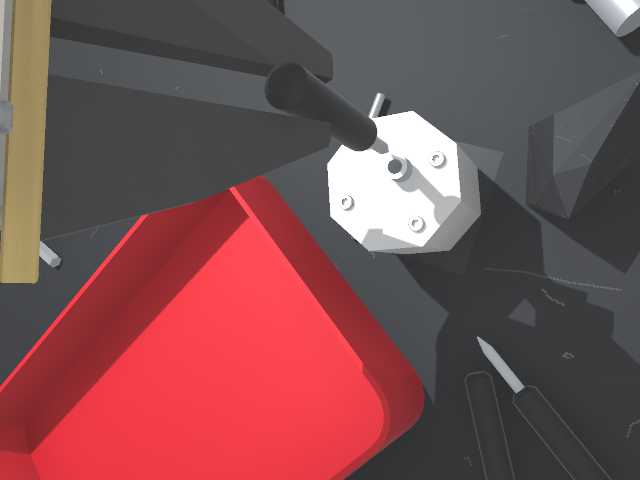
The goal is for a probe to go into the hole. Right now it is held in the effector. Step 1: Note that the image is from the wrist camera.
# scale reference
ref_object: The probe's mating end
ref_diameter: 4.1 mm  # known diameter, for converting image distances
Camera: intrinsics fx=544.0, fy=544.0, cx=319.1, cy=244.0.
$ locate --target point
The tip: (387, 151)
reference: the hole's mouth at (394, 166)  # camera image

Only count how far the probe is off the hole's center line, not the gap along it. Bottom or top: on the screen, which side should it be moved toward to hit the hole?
bottom
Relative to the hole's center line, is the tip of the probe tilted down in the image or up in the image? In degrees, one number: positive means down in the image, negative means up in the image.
0
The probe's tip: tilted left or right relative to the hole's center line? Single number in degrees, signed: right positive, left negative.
0
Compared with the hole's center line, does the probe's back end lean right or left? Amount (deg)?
0°
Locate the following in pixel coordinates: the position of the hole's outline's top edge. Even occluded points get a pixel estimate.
(394, 159)
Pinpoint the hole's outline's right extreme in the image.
(401, 165)
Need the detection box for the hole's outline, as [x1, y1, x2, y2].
[387, 159, 401, 173]
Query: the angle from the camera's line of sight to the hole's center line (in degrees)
20°
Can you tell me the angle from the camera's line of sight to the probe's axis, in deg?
21°
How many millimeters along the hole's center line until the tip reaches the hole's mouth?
2 mm
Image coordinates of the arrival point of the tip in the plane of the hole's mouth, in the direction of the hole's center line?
(389, 152)
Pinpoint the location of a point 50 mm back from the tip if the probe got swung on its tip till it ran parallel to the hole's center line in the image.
(328, 112)
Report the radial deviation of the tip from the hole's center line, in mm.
5 mm
